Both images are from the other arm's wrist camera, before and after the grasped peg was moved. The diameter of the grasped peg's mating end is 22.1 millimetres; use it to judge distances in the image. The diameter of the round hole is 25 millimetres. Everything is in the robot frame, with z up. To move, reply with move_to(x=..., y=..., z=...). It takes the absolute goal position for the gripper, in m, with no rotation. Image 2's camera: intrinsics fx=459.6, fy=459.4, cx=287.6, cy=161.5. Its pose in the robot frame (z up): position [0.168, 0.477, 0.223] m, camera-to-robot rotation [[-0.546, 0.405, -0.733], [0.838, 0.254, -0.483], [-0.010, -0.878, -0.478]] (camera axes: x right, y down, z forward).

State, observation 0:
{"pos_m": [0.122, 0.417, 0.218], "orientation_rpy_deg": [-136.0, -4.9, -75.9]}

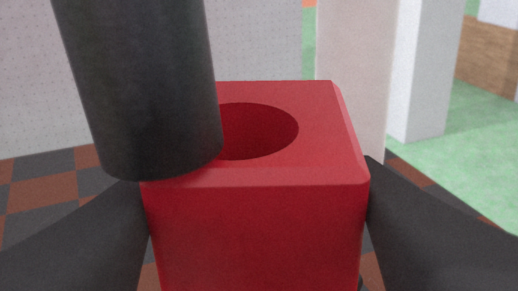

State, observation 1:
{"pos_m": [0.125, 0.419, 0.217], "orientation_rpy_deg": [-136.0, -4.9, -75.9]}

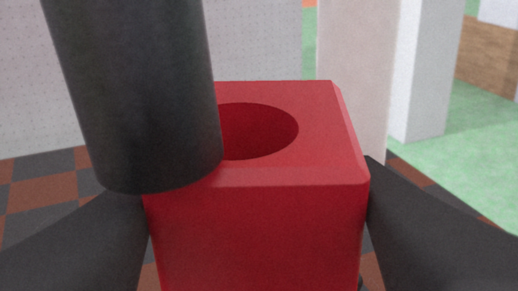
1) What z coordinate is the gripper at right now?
0.217 m

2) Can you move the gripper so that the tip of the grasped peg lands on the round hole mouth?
move_to(x=0.107, y=0.422, z=0.217)
